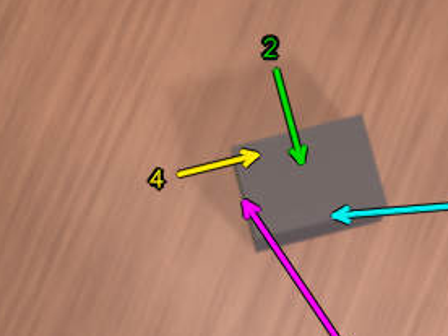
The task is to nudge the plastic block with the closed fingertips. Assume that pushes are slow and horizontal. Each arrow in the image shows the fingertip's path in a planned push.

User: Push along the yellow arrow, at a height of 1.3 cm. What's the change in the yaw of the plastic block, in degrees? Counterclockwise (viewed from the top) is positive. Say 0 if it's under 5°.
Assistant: -25

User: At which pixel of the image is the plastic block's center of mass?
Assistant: (307, 184)

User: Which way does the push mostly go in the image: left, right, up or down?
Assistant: right

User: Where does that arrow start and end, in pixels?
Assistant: From (179, 174) to (256, 155)
